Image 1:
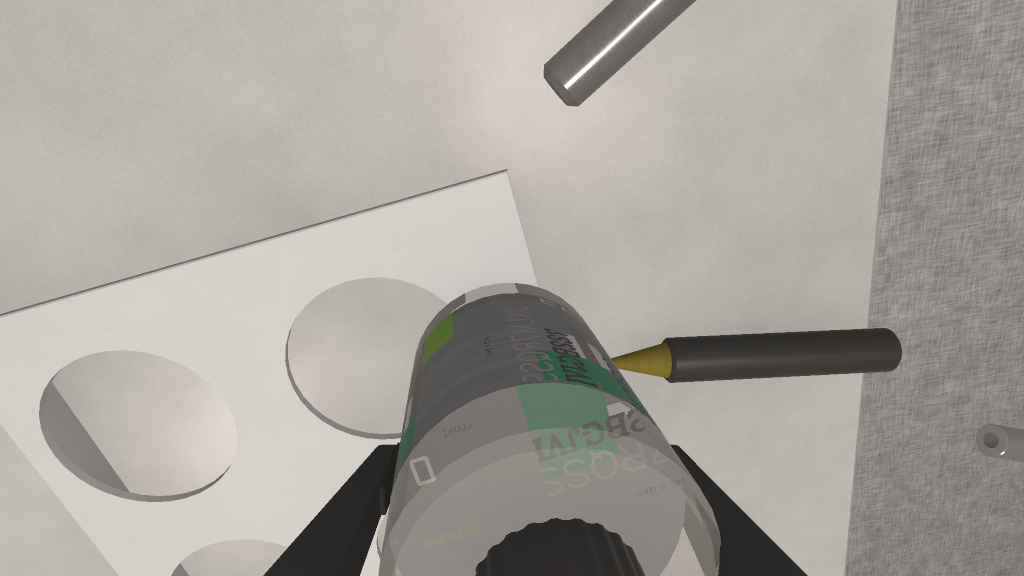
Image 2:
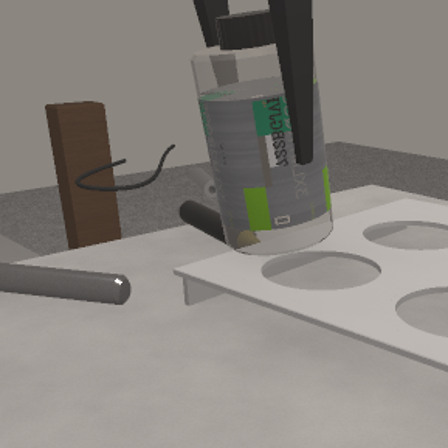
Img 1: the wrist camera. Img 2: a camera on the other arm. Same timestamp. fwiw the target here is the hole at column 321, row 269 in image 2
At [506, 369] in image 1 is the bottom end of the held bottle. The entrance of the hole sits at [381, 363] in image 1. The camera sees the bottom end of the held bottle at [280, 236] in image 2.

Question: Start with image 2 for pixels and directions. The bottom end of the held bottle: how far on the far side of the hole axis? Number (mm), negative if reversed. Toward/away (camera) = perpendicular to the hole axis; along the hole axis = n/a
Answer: 31.5
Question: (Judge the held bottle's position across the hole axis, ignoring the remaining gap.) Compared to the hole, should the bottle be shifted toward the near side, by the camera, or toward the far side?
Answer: Toward the near side, 31.5 mm.
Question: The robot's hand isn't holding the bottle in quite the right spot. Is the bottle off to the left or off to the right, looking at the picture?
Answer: It's off to the left.
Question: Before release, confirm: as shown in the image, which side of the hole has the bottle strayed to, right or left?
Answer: Left
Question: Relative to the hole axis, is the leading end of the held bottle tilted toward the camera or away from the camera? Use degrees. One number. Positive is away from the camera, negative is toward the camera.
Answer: 3.6
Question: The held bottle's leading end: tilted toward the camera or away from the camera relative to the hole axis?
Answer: away
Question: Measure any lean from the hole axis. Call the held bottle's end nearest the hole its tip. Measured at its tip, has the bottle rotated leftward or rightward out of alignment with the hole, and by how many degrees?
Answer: Rightward, 7.0°
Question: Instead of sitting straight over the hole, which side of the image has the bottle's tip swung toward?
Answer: Right
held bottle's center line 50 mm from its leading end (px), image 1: [527, 462]
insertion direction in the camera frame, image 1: [-0.09, -0.40, 0.91]
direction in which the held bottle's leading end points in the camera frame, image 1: [-0.10, -0.27, 0.96]
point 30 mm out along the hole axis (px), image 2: [321, 203]
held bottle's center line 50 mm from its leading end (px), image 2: [264, 132]
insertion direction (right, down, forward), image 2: [0.00, 0.89, 0.46]
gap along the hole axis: 6.4 mm
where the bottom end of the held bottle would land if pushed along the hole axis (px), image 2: [280, 248]
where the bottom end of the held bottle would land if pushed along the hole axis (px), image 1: [505, 358]
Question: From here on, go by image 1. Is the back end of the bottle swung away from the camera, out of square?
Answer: No
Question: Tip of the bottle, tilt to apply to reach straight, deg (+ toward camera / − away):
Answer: 7.9°
